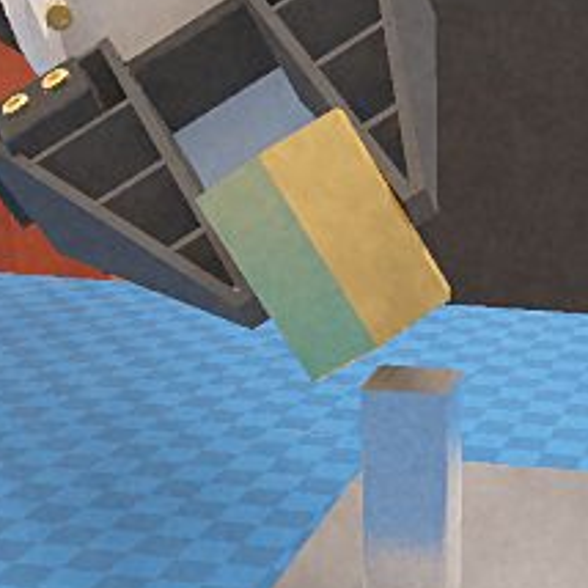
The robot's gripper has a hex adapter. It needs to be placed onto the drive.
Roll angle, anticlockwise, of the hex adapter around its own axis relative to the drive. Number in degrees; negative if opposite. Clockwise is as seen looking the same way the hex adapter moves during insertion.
+14
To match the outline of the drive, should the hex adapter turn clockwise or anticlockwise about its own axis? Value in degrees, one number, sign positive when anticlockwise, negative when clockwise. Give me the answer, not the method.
-14
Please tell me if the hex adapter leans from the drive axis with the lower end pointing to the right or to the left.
right
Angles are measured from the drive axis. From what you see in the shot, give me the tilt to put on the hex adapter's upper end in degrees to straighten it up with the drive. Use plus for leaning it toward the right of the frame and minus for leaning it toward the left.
32°
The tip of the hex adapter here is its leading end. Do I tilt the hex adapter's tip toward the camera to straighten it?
No.
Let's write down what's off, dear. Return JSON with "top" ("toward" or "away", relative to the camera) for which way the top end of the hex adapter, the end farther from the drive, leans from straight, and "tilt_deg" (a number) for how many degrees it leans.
{"top": "away", "tilt_deg": 9}
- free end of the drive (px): (412, 379)
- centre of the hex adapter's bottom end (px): (383, 335)
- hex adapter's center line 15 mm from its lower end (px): (326, 243)
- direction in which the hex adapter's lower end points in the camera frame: [0.52, 0.82, 0.25]
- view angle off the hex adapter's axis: 85°
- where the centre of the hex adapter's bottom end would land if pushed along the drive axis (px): (384, 380)
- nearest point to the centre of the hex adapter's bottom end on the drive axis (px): (412, 334)
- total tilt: 33°
